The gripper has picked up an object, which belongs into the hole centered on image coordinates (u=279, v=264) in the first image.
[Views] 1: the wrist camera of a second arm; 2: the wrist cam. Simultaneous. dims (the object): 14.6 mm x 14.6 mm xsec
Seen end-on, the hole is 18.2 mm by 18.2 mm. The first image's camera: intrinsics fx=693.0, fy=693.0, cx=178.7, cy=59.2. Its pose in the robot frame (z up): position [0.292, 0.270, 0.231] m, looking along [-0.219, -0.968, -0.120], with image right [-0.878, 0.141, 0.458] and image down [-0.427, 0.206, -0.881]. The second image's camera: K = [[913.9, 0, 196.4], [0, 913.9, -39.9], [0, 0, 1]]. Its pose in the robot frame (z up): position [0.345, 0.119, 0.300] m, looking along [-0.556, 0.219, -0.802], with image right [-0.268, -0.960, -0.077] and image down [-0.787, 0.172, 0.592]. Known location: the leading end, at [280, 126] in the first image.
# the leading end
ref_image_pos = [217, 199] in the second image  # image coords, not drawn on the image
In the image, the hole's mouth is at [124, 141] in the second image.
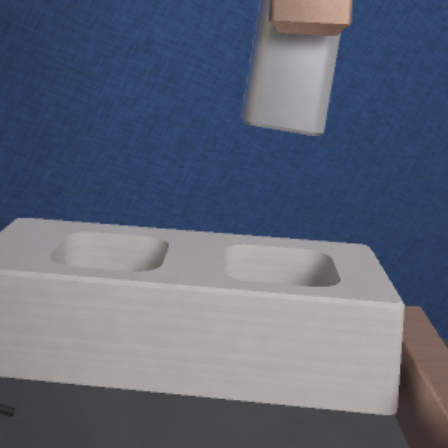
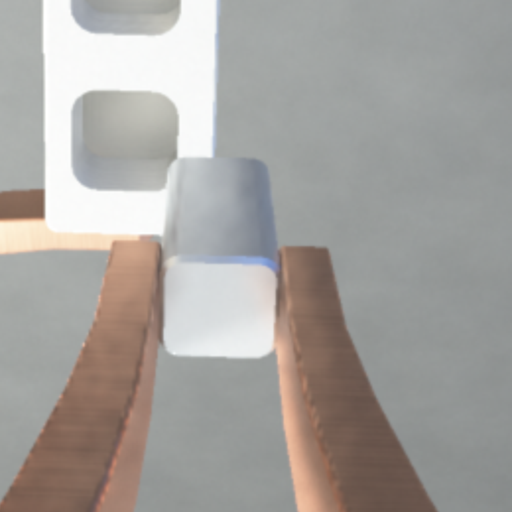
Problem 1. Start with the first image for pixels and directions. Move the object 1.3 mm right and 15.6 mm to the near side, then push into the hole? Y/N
No. Tilt the object's tail end 6° left, pivoting on its leading end. Then make that move, and push it straight in.

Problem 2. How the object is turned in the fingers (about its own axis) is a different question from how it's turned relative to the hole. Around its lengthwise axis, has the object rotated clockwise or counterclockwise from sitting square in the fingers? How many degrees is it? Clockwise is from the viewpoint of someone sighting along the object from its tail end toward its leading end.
0°

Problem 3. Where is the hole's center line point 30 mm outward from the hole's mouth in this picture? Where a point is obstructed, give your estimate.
[290, 79]

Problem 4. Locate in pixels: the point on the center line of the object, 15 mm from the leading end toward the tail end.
[293, 45]

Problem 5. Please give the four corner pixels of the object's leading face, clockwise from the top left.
[244, 116], [312, 127], [321, 137], [244, 124]

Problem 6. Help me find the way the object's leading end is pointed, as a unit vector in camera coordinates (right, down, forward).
[-0.16, 0.99, 0.04]

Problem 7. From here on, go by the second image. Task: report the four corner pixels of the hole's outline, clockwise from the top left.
[70, 88], [179, 91], [177, 193], [70, 189]

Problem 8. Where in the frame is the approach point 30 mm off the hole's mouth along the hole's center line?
[102, 229]

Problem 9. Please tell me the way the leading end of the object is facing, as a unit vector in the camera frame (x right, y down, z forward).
[0.01, -0.31, 0.95]

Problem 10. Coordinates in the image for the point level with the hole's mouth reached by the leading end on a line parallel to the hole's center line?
[217, 143]

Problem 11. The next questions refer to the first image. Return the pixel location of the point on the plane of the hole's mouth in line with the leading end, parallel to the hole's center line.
[273, 235]
